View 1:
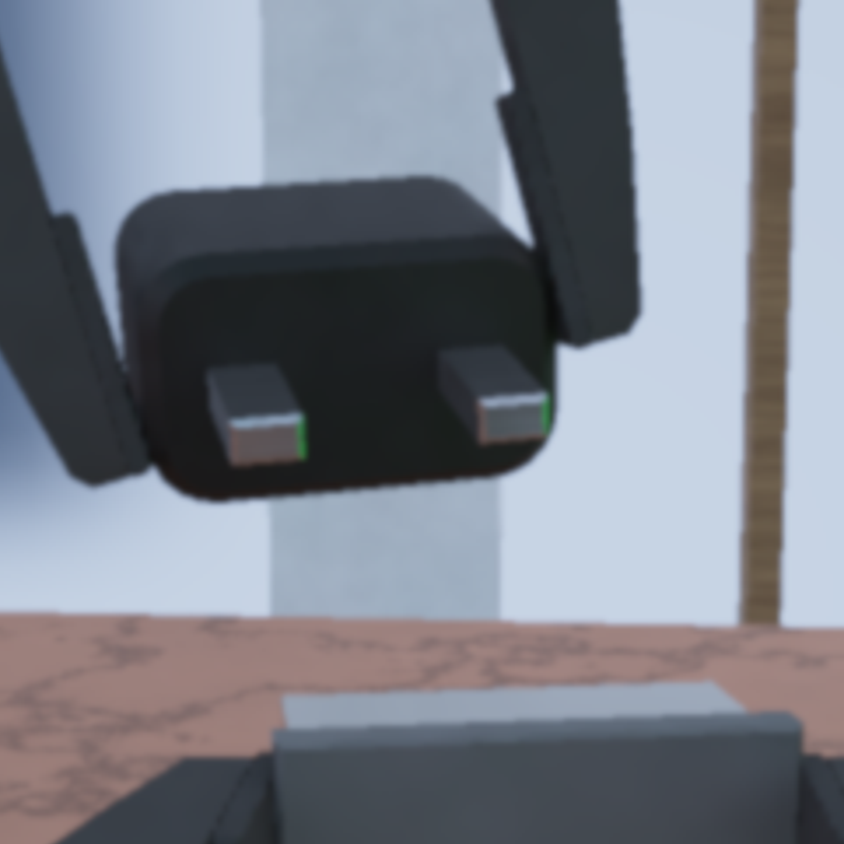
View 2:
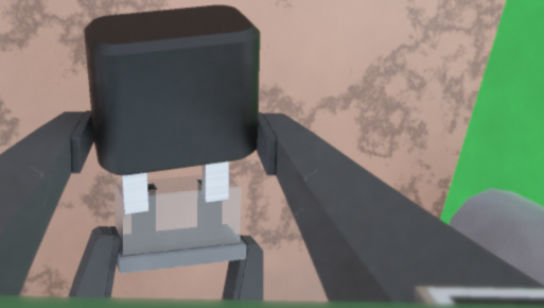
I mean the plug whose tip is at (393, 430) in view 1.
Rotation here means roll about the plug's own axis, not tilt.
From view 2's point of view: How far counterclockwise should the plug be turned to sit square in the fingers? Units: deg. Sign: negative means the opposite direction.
-12.3
